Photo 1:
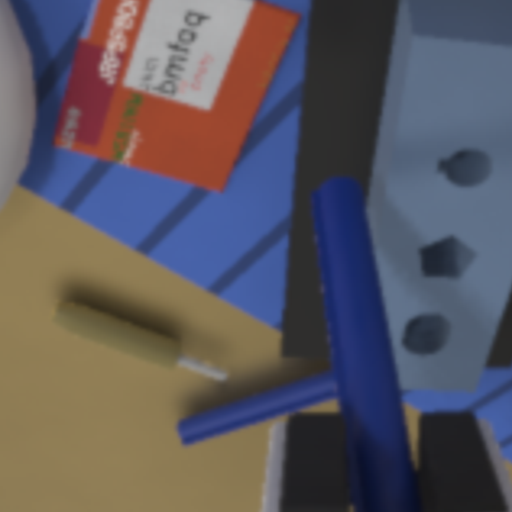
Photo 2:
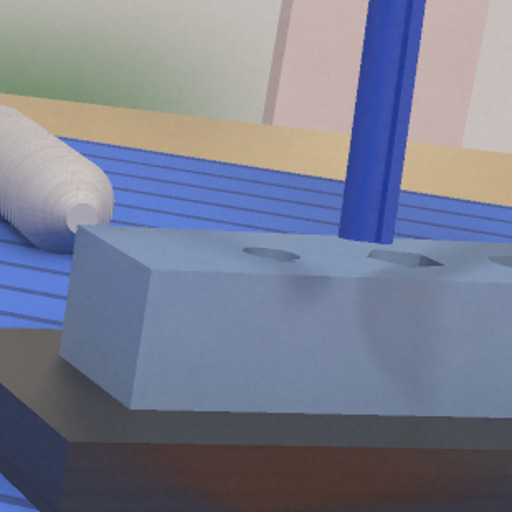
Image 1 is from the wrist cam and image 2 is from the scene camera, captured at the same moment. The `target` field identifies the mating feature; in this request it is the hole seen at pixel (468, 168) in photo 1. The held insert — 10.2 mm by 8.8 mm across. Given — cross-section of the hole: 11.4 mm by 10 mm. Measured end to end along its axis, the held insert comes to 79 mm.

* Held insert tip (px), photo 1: (340, 193)
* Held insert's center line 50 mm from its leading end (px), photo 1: (373, 392)
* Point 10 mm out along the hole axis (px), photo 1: (474, 199)
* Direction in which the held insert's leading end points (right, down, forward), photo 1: [-0.10, -0.77, 0.63]
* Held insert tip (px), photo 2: (365, 239)
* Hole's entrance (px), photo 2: (271, 253)
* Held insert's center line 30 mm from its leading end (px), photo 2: (390, 54)
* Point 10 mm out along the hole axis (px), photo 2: (281, 197)
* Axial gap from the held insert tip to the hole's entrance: 8.8 mm
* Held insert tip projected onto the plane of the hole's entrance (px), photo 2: (355, 291)
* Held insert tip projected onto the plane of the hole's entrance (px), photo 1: (339, 166)
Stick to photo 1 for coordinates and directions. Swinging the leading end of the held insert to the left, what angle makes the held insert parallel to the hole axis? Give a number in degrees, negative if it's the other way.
-5
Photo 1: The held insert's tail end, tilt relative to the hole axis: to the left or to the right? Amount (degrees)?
Right, 5°
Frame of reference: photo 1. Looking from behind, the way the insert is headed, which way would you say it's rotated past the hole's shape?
Counterclockwise.
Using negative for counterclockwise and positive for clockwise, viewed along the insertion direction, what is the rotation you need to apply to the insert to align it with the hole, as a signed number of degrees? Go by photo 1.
+6°
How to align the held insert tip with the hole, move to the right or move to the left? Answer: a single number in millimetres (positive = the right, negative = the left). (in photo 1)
26.2
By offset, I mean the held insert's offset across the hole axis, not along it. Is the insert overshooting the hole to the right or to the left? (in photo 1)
left
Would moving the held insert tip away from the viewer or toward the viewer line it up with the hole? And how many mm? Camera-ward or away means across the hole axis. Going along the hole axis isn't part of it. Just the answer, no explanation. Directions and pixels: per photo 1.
Away, 4.2 mm
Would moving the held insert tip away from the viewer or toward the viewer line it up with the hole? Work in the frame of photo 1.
Away
